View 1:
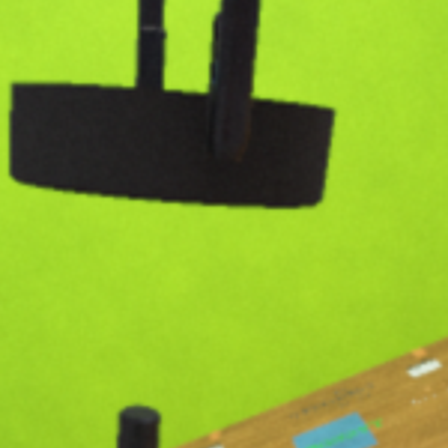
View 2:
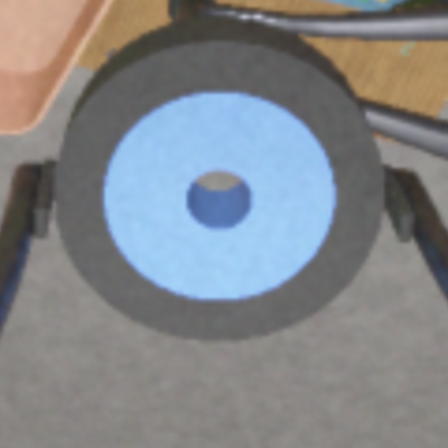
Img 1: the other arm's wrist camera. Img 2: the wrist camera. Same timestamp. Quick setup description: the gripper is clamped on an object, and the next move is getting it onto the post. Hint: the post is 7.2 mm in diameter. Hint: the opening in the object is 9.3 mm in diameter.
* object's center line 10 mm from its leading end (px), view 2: (219, 191)
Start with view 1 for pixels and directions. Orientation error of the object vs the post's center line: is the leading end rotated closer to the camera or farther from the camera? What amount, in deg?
closer, 4 deg
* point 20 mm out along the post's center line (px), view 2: (210, 134)
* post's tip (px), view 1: (139, 411)
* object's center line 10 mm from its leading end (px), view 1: (171, 119)
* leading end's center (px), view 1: (165, 191)
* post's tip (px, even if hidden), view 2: (204, 88)
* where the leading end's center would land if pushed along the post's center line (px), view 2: (205, 76)
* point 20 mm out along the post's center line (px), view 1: (145, 292)
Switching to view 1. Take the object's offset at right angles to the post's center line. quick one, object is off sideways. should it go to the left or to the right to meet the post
to the left
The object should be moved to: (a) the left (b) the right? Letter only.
a
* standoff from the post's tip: 35.2 mm
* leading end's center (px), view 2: (218, 162)
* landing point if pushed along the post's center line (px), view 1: (153, 411)
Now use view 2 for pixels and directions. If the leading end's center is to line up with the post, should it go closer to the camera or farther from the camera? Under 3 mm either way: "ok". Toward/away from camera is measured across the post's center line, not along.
ok
